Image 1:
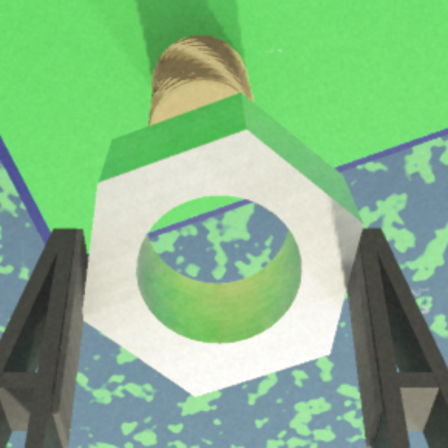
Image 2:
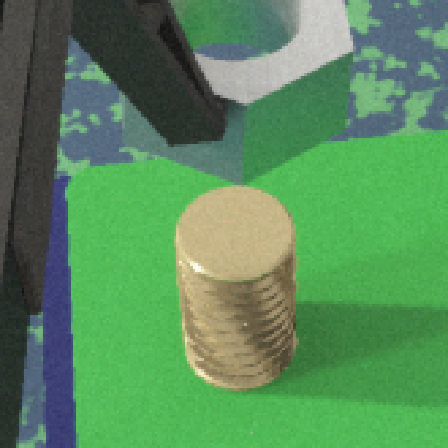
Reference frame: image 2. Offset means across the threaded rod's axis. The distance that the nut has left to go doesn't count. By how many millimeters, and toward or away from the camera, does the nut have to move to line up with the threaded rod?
1 mm away from the camera.

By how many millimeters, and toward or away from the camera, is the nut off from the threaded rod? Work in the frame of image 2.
1 mm toward the camera.

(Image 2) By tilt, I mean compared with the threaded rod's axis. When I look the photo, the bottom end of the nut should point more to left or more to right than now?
right
